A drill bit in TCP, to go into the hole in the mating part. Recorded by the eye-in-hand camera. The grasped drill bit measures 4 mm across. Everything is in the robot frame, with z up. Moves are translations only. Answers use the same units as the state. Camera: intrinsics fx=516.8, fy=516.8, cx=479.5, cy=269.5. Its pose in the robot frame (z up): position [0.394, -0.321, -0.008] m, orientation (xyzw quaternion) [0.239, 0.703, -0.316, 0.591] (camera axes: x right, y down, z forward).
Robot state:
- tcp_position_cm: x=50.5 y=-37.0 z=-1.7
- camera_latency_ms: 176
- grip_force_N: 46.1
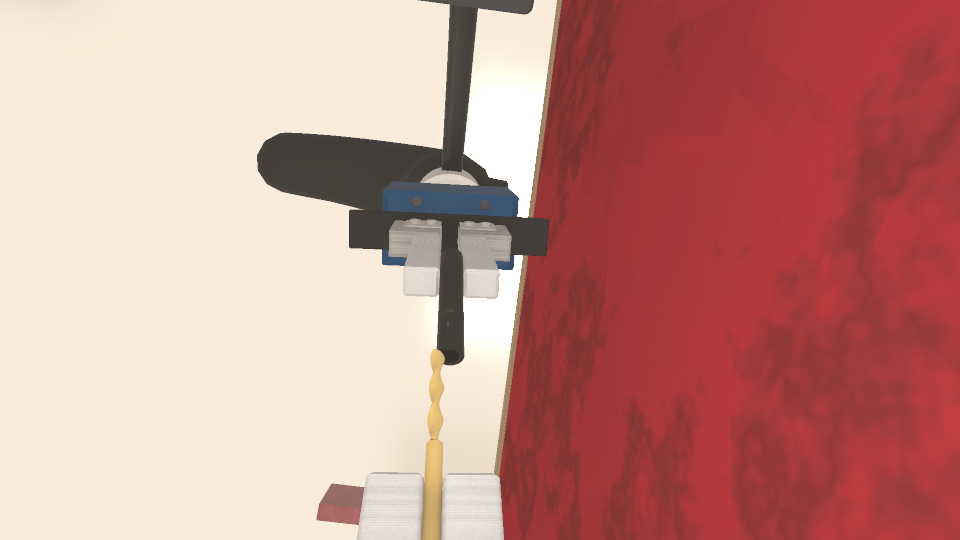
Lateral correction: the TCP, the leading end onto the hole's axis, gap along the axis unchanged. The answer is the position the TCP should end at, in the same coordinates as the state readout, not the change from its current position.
x=50.6 y=-37.0 z=-2.1
